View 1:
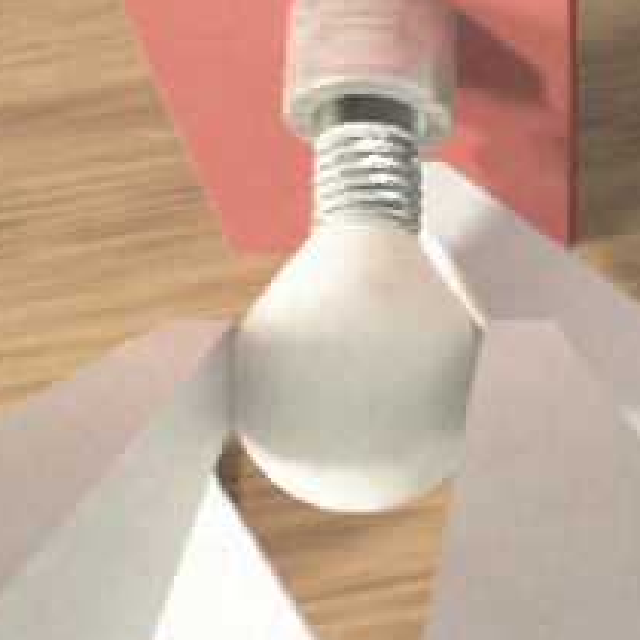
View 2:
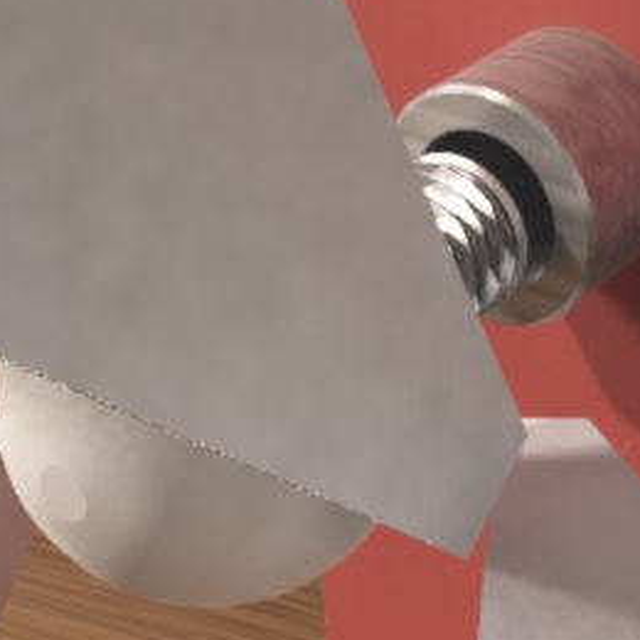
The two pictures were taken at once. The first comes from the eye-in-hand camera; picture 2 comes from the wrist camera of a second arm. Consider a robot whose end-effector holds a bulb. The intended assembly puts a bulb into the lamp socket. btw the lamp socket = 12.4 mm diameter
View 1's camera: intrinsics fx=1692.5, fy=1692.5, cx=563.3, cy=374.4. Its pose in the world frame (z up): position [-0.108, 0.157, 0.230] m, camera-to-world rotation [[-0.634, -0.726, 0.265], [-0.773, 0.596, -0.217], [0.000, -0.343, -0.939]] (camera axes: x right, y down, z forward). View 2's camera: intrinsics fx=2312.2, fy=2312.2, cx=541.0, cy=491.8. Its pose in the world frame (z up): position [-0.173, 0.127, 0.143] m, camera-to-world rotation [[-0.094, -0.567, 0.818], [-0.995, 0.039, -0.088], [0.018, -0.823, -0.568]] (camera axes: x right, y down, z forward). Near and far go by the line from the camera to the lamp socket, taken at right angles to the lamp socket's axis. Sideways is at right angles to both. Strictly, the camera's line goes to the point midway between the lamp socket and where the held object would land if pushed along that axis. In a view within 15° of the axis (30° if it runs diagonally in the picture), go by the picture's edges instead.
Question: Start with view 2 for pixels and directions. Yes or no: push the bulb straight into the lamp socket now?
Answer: Yes. It's lined up and straight, so push it straight in.
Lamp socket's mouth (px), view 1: (369, 122)
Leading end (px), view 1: (369, 145)
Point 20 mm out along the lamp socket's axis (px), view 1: (361, 290)
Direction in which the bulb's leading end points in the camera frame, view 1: [0.00, -0.94, 0.34]
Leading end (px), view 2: (463, 227)
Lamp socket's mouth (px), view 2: (483, 210)
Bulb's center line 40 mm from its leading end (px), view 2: (70, 488)
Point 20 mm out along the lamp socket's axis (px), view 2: (309, 325)
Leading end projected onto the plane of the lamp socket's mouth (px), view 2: (485, 212)
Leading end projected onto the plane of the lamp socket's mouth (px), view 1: (370, 122)
